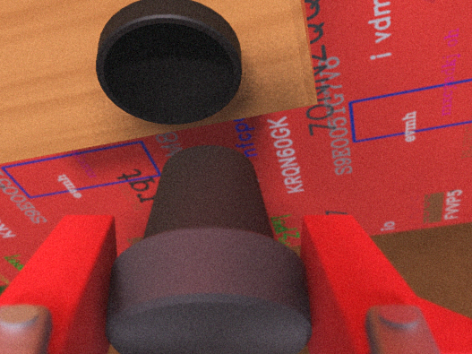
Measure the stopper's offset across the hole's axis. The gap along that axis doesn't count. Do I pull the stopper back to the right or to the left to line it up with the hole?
left
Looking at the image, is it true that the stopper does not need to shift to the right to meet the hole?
Yes
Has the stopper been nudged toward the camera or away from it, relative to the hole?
Away from it
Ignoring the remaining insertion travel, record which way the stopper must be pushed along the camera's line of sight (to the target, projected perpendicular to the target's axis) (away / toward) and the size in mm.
Toward, 10 mm
